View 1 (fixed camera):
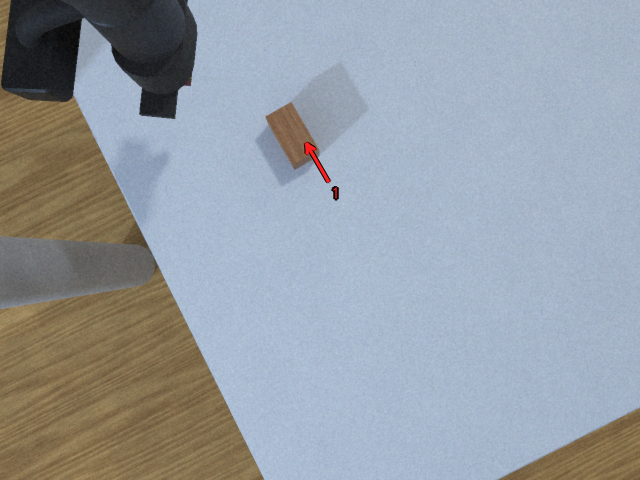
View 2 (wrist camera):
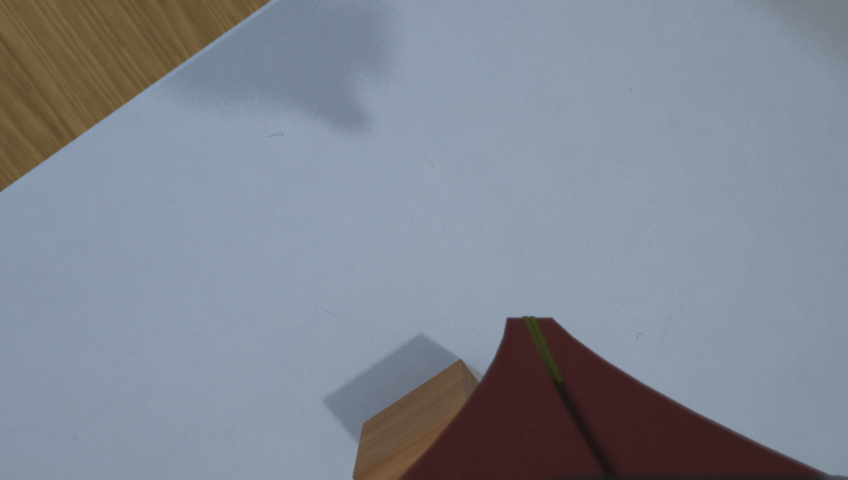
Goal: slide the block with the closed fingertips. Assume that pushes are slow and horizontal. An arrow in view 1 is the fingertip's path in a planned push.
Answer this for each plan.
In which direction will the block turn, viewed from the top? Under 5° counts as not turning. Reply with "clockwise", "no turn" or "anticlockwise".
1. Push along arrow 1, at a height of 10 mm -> anticlockwise
